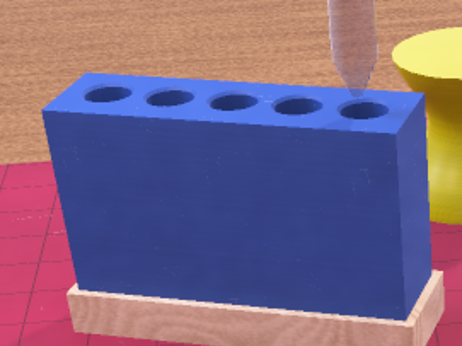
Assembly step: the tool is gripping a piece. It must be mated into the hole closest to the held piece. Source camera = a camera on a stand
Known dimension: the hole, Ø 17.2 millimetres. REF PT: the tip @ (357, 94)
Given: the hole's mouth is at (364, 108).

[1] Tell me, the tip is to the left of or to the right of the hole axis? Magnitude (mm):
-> Left, 2.2 mm
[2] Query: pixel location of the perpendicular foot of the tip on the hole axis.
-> (363, 90)
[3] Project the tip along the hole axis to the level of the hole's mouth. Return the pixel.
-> (358, 112)
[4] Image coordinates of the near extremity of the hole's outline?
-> (365, 117)
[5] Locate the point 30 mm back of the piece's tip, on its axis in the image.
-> (351, 11)
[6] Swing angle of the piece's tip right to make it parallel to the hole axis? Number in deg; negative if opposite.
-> 0.4
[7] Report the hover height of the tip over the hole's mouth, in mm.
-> 6.2 mm
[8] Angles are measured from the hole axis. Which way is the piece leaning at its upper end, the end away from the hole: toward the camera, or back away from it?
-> Toward the camera
